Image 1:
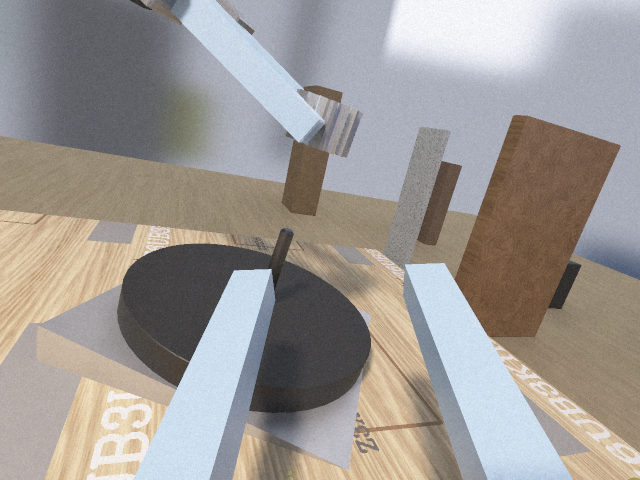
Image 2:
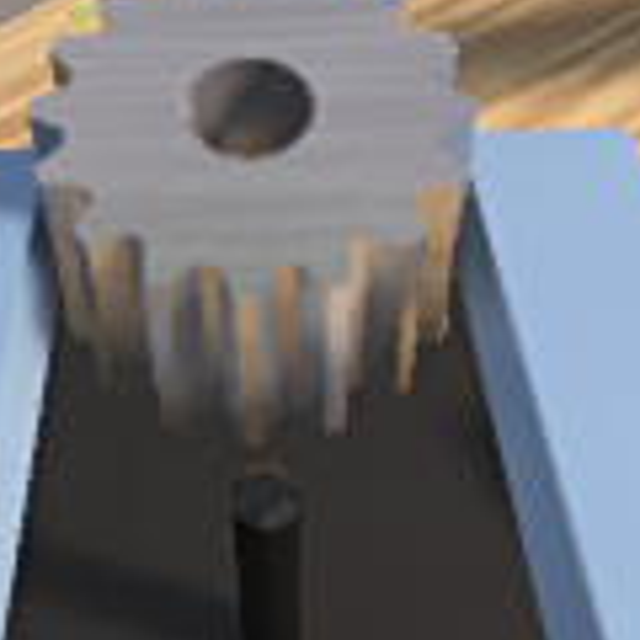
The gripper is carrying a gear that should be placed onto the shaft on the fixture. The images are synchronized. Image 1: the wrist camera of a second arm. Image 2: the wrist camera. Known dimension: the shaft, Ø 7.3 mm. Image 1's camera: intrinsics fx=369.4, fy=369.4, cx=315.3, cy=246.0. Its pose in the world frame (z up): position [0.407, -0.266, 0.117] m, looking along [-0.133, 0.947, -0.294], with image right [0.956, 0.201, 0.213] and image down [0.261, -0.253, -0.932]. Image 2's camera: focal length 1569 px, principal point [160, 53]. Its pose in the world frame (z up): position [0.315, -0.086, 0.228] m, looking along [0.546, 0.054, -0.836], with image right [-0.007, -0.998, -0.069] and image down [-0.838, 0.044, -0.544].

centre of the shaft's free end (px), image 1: [288, 229]
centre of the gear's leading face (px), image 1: [315, 145]
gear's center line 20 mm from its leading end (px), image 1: [329, 103]
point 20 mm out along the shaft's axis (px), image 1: [300, 193]
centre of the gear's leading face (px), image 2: [255, 265]
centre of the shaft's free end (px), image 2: [265, 490]
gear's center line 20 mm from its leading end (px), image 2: [250, 115]
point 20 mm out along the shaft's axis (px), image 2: [261, 398]
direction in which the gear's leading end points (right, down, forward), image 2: [0.07, 0.65, 0.76]
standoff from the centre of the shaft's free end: 44.1 mm
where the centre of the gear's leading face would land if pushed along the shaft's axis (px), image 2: [265, 496]
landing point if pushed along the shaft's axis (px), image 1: [286, 229]
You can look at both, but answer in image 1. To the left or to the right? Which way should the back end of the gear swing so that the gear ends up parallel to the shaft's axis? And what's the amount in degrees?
0.0 degrees
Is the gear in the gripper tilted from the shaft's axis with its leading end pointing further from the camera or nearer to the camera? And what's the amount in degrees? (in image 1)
further, 0.1 degrees
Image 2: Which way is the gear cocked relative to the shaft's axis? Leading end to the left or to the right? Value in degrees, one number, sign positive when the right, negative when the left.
-0.1
